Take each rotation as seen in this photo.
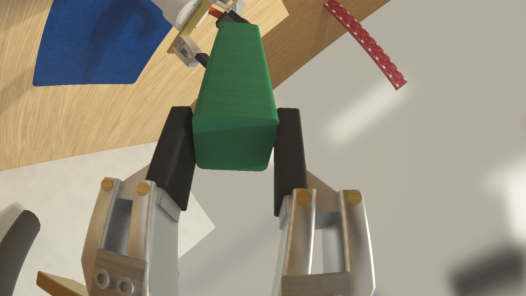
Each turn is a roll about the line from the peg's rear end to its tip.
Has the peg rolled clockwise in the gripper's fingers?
Yes
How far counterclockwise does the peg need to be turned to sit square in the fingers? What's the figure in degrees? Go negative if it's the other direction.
8
